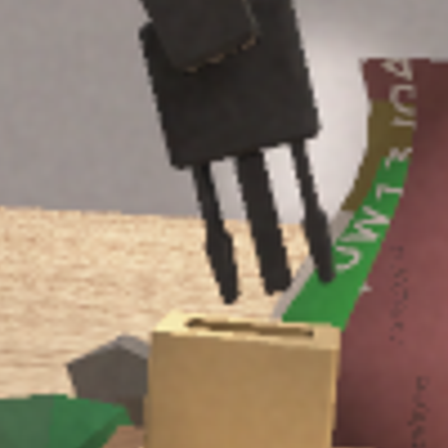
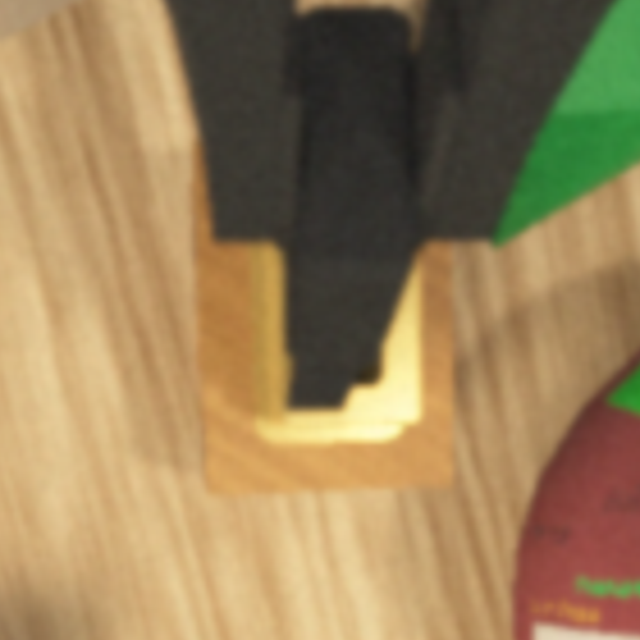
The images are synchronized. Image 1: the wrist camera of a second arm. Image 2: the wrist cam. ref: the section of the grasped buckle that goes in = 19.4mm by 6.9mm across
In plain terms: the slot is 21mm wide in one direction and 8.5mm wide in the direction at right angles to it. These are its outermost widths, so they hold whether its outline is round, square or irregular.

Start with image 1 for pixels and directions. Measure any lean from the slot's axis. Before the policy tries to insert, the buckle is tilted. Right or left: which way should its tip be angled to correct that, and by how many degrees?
Left, 17 degrees

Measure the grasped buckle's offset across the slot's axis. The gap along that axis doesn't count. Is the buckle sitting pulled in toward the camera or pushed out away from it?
Pulled in toward the camera, 5.6 mm.

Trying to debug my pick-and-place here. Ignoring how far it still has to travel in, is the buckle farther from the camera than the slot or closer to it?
Closer

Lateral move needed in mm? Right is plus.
-4.5 mm
